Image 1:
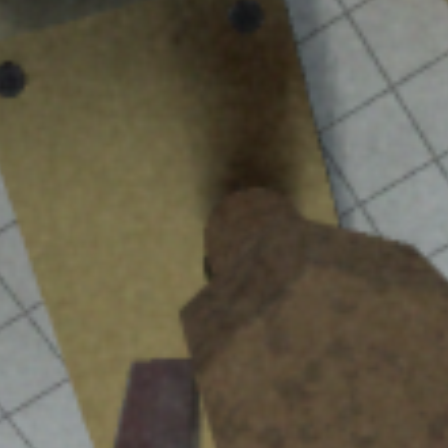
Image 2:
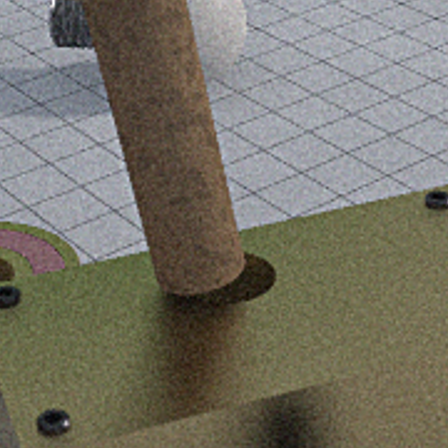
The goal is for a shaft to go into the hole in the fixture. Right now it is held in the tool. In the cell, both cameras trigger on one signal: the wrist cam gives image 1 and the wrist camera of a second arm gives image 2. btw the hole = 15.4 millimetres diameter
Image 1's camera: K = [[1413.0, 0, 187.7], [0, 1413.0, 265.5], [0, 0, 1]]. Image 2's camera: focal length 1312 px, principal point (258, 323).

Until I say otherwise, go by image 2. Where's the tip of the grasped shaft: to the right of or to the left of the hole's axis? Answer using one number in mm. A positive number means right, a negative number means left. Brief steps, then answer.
Tip at (200, 269), hole at (230, 276)
Gap along the axis ≈ 2.1 mm
Pushed straight in, it lands at (201, 280)
Its miss has a component of 28.9 px left
Scale that way ≈ 6.01 px/mm
Offset = 28.9 / 6.01 = 4.8 mm
So: -4.8
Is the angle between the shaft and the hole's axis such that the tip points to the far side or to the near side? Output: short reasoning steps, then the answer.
If it were straight, the shaft would be seen about 56° from end-on
It's seen about 60° from end-on
Its back end leans 60 - 56 = 4° to the far side, so its tip points to the near side
So: Near side
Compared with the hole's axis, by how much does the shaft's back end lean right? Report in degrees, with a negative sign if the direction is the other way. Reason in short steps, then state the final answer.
Tip at (200, 269)
30 mm back along its center line: (160, 104)
If it were straight, that would be at (190, 105)
The difference has a component of 30.3 px left
At about 6.58 px/mm, that's 30.3 / 6.58 = 4.6 mm
Its back end leans asin(4.6 / 30) = 9° that way, so its tip points right
So: -9
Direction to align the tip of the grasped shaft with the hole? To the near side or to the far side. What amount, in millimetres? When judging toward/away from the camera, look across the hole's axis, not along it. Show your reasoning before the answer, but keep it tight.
Image 2: tip at (200, 269), hole at (230, 276)
Image 1: tip at (254, 238), hole at (255, 263)
Let g be the gap along the axis, d the offset away from image 2's camera, and s the offset to the right in image 2
s ≈ -4.8 mm
In image 2 it looks 1.4 mm out along the axis: 0.83 g + 0.56 d + 0.01 s = 1.4
In image 1 it looks 0.4 mm across the axis (right is positive): 0.98 d - 0.19 s = 0.4
Solving: g = 2.1 mm, d = -0.5 mm
So: 0.5 mm to the far side
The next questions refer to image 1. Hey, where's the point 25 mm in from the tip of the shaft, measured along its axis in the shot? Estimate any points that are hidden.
(278, 280)
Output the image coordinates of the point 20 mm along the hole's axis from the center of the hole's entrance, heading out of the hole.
(264, 320)
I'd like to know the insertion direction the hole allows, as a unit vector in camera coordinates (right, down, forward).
[-0.01, -0.38, 0.93]
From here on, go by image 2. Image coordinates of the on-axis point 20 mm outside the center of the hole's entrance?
(225, 171)
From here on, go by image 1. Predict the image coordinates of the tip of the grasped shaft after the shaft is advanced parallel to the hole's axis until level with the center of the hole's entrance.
(254, 233)
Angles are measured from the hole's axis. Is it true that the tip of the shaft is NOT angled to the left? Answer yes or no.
no
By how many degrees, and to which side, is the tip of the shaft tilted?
5° to the left
